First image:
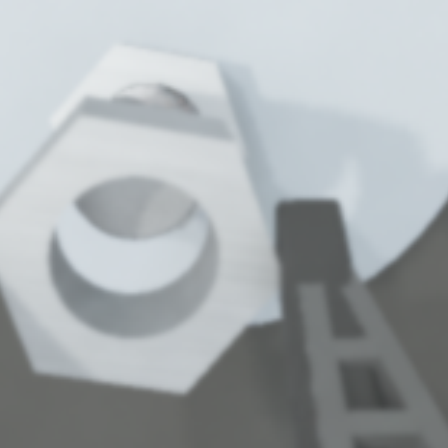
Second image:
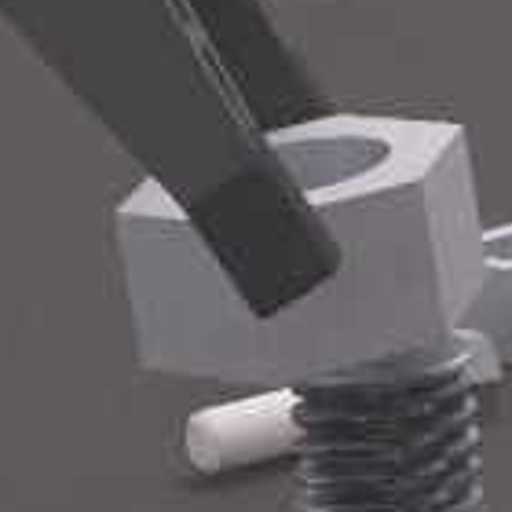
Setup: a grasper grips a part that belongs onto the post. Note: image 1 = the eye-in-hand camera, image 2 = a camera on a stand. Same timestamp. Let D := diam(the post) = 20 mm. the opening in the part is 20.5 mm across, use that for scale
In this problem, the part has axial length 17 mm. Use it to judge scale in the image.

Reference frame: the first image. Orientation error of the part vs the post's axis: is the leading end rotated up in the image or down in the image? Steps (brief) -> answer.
Leading end at [132, 220]
10 mm back along its center line: [133, 241]
If it were straight, that would be at [128, 234]
The difference has a component of 7.0 px down in the image
At about 7.79 px/mm, that's 7.0 / 7.79 = 0.9 mm
Its rear end leans asin(0.9 / 10) = 5° that way, so its leading end points up in the image
=> up
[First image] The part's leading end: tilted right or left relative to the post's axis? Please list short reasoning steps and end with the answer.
Leading end at [132, 220]
10 mm back along its center line: [133, 241]
If it were straight, that would be at [128, 234]
The difference has a component of 5.5 px right
At about 7.96 px/mm, that's 5.5 / 7.96 = 0.7 mm
Its rear end leans asin(0.7 / 10) = 4° that way, so its leading end points left
=> left
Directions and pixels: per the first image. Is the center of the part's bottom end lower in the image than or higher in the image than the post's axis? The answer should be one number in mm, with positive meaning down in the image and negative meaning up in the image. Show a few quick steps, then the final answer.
Leading end at [132, 220], post at [134, 173]
Gap along the axis ≈ 3.6 mm
Pushed straight on, it lands at [134, 216]
Its miss has a component of 42.9 px down in the image
Scale that way ≈ 7.11 px/mm
Offset = 42.9 / 7.11 = 6.0 mm
=> +6.0
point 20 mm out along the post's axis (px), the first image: [125, 195]
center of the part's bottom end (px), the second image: [319, 324]
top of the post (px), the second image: [380, 353]
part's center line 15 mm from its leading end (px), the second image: [295, 186]
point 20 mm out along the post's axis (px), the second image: [366, 164]
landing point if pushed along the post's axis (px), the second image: [322, 357]
